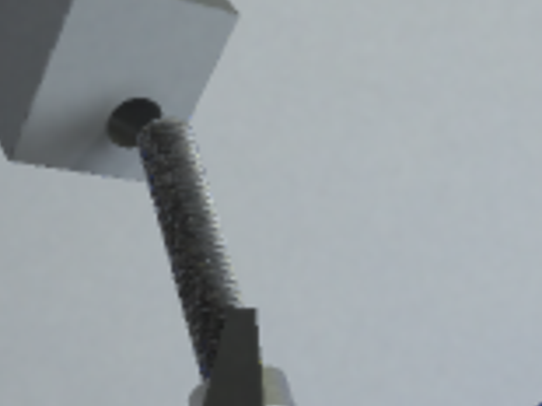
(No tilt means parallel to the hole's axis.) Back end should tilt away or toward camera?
toward
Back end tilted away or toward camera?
away
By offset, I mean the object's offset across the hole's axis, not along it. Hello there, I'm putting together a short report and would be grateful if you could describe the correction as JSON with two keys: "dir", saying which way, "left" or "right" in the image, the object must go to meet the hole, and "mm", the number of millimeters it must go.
{"dir": "left", "mm": 3}
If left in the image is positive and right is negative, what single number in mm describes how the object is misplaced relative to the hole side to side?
-3 mm
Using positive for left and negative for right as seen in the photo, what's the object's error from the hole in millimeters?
-3 mm
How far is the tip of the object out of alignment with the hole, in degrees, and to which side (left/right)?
13.2 degrees, right
